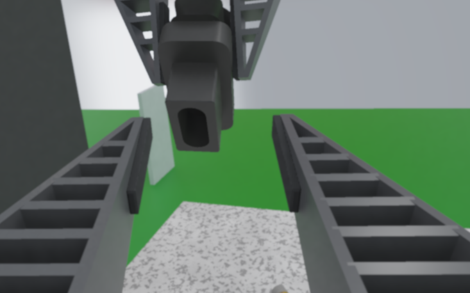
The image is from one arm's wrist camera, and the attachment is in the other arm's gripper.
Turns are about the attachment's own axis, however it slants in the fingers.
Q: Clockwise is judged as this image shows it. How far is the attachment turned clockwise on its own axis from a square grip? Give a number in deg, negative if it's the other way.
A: 7
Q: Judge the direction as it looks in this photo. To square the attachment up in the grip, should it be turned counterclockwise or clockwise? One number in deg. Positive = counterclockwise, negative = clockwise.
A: 7
